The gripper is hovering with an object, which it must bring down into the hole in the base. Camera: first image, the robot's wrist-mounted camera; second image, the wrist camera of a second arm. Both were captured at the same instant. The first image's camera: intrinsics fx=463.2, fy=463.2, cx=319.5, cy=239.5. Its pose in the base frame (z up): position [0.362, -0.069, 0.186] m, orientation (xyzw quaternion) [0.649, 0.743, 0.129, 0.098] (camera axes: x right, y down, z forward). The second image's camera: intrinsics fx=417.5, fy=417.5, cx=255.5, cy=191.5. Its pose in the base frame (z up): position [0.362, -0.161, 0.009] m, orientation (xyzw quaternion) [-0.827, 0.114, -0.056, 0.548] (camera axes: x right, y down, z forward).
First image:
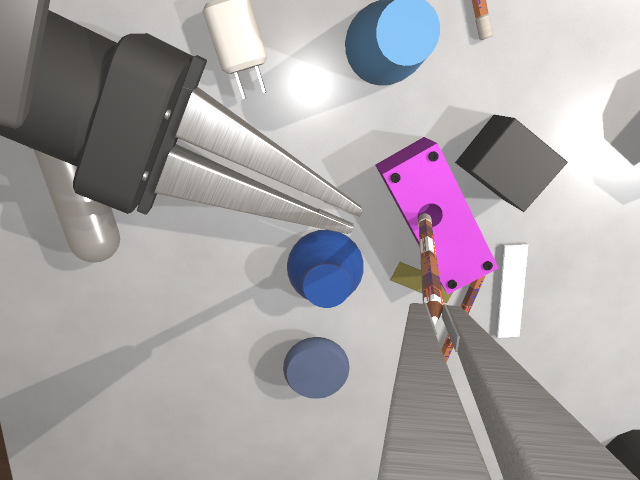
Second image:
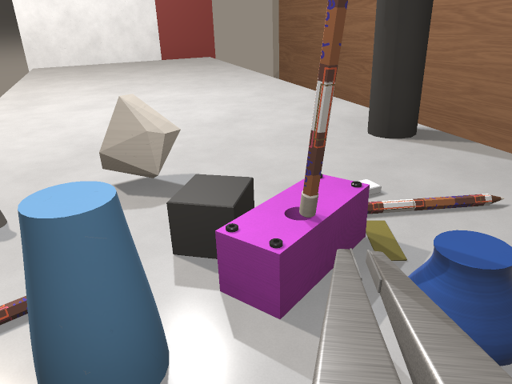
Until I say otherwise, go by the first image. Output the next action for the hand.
Swing the object's tail end 12° to the right, pivoting on its leading end. Shift the object 0.0034 m to the right. Then slide it straight in.
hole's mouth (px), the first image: [430, 215]
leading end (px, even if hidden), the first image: [424, 219]
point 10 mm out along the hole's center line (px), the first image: [434, 220]
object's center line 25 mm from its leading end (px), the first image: [425, 231]
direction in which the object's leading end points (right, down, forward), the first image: [0.18, -0.31, 0.93]
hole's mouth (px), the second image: [299, 213]
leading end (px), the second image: [307, 213]
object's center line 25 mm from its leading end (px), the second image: [313, 169]
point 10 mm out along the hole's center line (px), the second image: [300, 194]
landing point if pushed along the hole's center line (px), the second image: [307, 215]
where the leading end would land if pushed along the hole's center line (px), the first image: [424, 219]

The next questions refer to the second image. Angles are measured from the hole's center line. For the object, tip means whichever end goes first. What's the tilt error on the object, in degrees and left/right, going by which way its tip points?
6° left

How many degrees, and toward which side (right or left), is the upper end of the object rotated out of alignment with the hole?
6° to the right
